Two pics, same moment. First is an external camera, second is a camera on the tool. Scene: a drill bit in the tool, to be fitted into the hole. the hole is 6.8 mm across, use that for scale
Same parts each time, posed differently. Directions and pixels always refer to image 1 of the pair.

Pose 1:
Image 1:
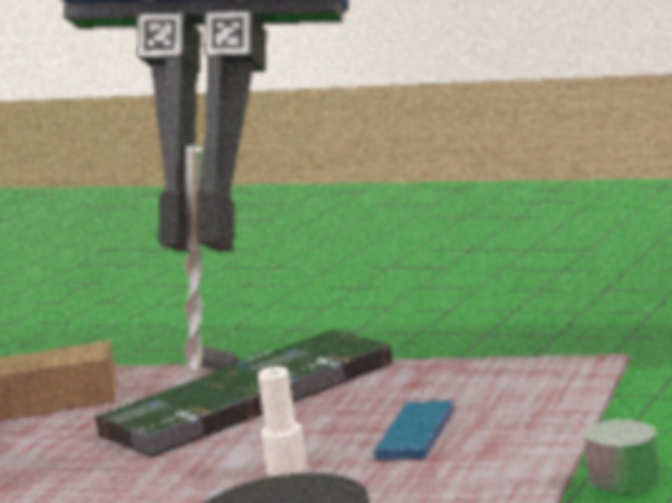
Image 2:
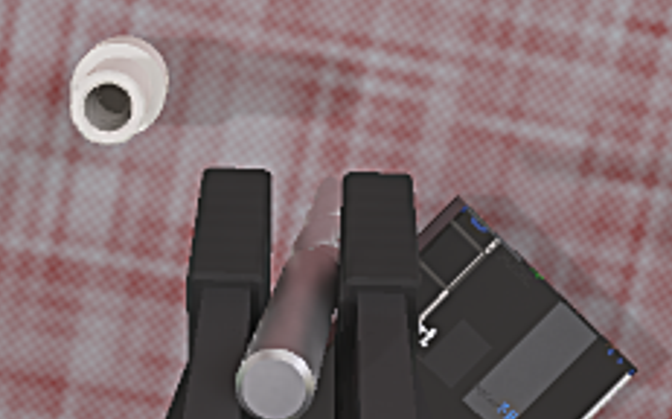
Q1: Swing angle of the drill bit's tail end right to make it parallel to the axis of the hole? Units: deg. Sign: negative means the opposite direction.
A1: -8.7
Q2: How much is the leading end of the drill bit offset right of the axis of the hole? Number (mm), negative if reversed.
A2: -27.8
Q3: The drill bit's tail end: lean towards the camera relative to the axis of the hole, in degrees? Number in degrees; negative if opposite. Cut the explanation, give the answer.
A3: 2.1

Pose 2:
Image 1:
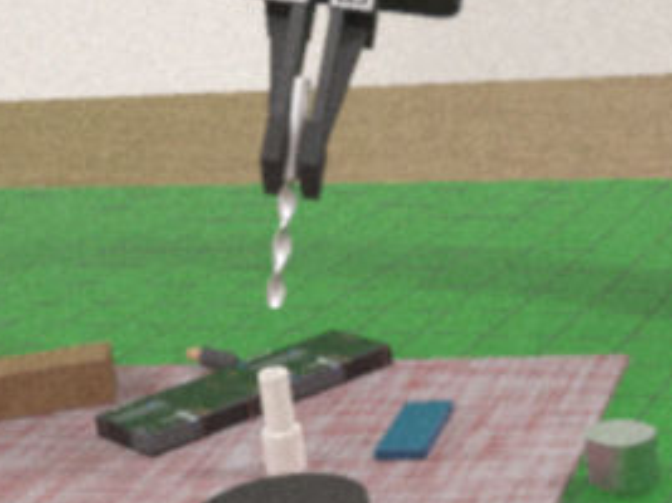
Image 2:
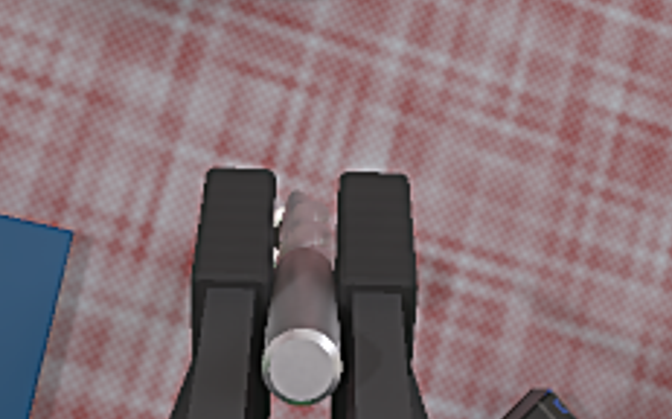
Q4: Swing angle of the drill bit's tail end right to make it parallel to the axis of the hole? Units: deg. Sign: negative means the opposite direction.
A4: -15.4
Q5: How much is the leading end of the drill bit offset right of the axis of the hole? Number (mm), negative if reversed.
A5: 3.7
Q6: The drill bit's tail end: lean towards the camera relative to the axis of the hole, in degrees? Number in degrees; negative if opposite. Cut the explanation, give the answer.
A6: -14.8

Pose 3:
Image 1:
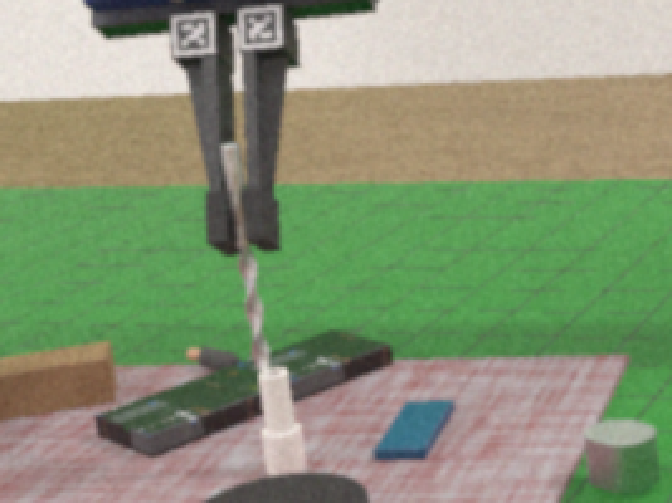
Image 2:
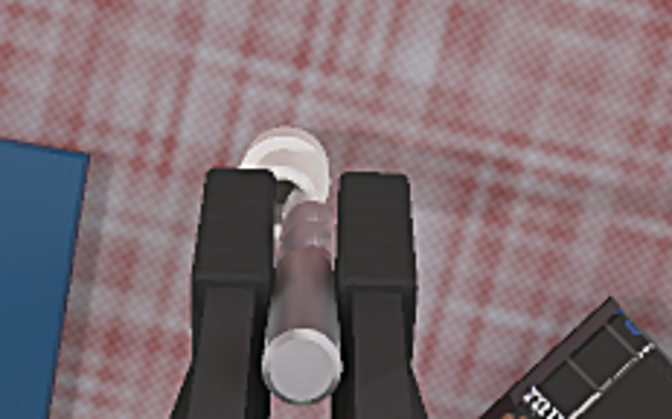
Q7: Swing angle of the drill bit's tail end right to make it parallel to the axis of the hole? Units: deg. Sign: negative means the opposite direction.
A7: 0.0
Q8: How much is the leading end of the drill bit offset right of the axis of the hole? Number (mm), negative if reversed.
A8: -3.4
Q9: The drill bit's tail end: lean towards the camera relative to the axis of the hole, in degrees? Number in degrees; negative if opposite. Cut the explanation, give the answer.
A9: 0.0

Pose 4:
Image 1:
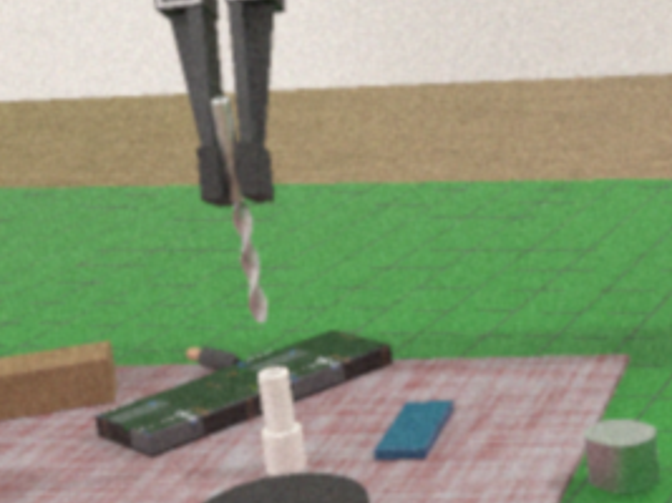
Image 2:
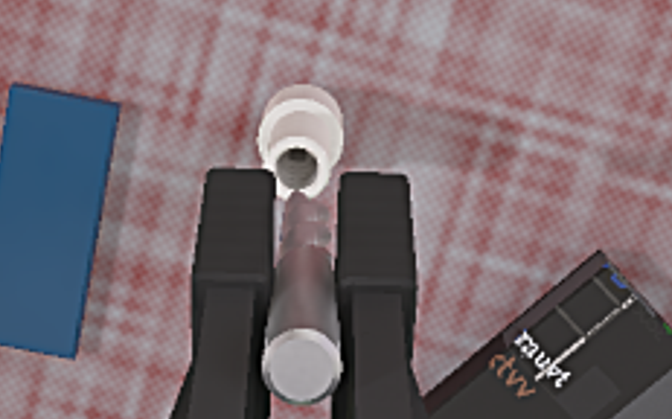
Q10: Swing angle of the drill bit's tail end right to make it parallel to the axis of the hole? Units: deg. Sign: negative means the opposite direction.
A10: 1.9
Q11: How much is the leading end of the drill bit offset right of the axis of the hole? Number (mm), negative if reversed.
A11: -1.7
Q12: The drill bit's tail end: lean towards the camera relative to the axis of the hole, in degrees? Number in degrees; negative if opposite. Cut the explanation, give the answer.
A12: 5.5

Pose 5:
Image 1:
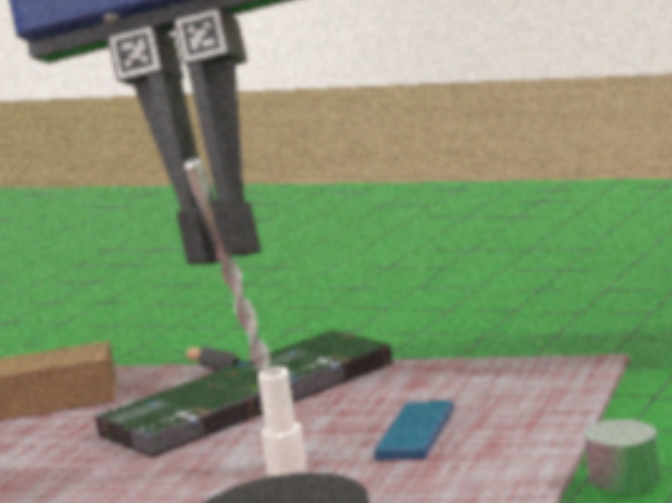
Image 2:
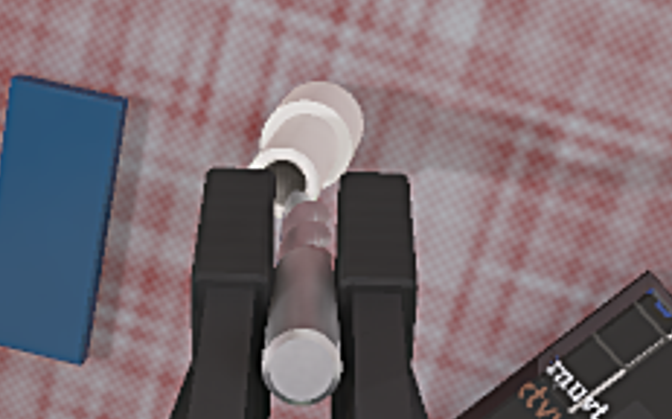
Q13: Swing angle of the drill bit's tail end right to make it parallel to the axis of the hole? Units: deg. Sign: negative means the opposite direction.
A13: 9.9
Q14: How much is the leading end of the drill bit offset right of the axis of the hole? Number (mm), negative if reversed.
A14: -2.8
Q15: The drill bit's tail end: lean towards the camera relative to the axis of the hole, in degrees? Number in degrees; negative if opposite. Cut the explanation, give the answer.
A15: 6.4
